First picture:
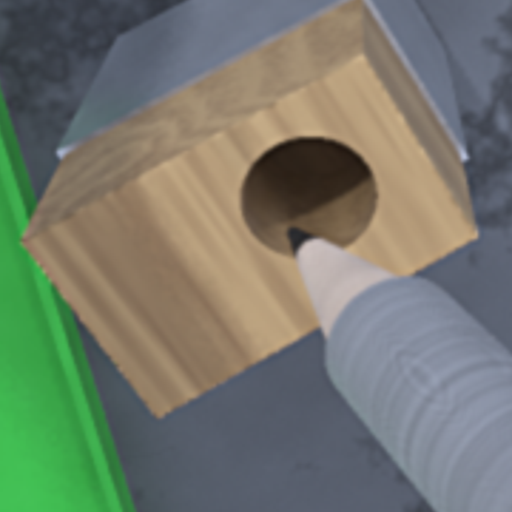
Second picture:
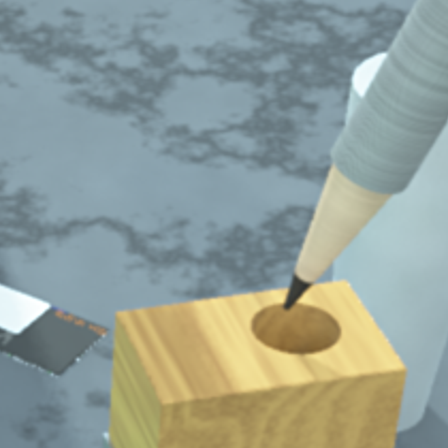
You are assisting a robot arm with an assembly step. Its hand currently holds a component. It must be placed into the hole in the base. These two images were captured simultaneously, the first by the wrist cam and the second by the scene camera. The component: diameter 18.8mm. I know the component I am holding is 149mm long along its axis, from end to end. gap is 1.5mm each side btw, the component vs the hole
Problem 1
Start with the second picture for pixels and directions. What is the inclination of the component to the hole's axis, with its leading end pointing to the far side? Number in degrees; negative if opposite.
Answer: +0.9
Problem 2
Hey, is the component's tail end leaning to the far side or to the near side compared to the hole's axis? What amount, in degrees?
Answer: Near side, 0.9 degrees
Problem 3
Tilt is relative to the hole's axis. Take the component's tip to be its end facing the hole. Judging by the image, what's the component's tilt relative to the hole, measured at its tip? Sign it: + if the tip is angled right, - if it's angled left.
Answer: -18.9°
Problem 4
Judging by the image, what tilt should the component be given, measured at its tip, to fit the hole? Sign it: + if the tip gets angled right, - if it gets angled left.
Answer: 18.9°
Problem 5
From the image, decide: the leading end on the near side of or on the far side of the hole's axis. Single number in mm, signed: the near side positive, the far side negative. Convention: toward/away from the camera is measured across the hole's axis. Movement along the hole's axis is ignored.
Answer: +2.5
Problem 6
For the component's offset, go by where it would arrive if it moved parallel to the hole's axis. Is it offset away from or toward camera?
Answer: Toward
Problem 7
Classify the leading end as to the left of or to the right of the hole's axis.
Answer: Left
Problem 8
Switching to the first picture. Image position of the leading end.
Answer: [292, 232]
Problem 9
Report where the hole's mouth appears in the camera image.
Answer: [309, 198]
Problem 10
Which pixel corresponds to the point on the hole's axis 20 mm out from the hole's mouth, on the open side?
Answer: [306, 246]
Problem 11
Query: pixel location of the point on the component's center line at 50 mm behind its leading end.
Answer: [408, 357]
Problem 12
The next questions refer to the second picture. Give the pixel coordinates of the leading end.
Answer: [286, 307]
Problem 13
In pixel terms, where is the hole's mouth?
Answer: [295, 328]
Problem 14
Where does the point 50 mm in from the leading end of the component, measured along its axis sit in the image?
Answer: [380, 149]
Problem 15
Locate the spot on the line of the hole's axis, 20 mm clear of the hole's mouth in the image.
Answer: [304, 261]
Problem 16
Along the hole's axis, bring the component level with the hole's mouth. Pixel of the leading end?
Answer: [283, 332]
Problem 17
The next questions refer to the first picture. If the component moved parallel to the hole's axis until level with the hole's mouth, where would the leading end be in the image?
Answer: [293, 214]
